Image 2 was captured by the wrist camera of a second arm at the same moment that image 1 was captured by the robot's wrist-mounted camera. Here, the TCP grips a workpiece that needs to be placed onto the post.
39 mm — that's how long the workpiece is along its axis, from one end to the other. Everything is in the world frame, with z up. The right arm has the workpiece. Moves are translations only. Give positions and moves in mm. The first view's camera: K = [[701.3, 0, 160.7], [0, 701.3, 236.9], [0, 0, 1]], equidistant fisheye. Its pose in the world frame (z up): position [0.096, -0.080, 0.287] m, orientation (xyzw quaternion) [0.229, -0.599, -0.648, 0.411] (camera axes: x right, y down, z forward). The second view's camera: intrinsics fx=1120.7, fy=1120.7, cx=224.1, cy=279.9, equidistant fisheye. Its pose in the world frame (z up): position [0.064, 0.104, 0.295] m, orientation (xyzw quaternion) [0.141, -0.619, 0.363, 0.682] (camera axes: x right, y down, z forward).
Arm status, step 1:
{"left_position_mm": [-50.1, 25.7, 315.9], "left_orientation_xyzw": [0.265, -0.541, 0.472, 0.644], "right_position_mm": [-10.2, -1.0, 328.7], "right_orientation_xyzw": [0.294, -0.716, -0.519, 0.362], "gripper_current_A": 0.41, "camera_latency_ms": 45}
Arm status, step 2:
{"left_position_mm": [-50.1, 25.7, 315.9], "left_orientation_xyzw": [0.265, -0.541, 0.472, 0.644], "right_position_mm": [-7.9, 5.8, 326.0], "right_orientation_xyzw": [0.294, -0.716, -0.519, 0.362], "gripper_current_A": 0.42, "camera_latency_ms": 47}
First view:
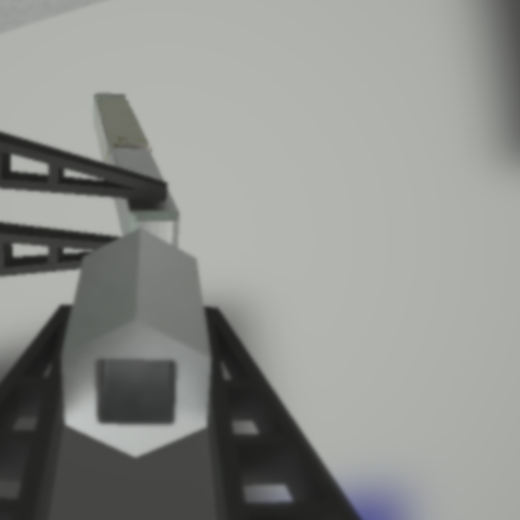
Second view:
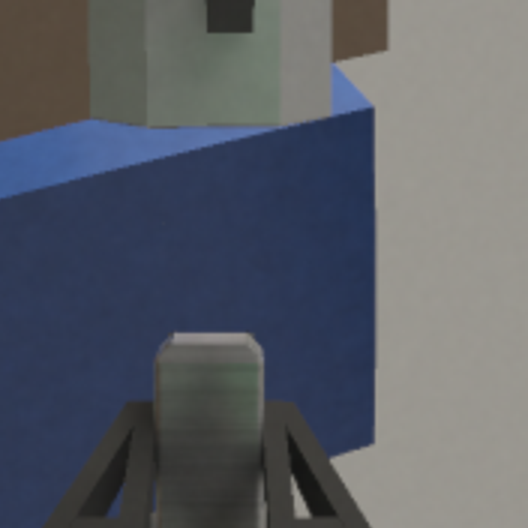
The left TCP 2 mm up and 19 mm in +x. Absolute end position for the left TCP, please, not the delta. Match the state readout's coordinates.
[-31.1, 25.7, 317.9]
